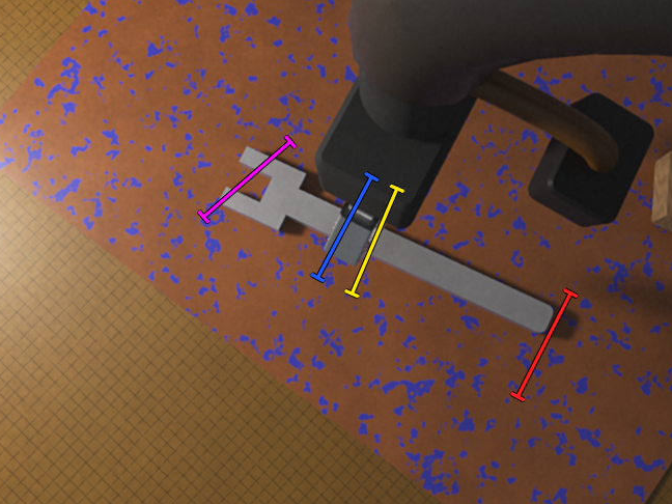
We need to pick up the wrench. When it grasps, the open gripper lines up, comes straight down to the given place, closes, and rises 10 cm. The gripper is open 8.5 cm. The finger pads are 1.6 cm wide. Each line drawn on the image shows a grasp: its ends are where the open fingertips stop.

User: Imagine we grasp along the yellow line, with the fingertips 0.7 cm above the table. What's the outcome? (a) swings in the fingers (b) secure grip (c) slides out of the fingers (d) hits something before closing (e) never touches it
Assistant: b
